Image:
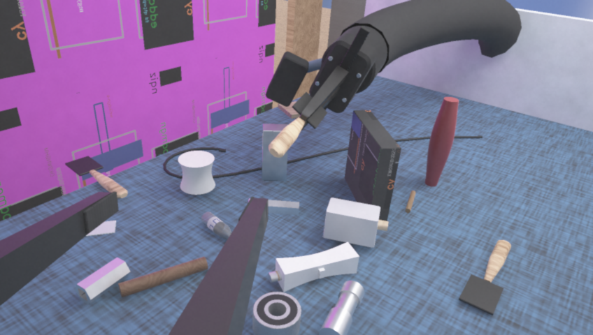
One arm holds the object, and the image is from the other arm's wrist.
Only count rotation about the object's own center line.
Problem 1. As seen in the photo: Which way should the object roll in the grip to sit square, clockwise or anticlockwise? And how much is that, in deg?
Anticlockwise, 15°

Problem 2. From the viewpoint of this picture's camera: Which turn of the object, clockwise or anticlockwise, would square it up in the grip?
Anticlockwise

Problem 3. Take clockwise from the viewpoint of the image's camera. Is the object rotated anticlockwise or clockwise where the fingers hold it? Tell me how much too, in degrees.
Clockwise, 15°

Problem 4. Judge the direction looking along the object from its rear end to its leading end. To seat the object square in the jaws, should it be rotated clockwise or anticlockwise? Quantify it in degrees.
Clockwise, 15°
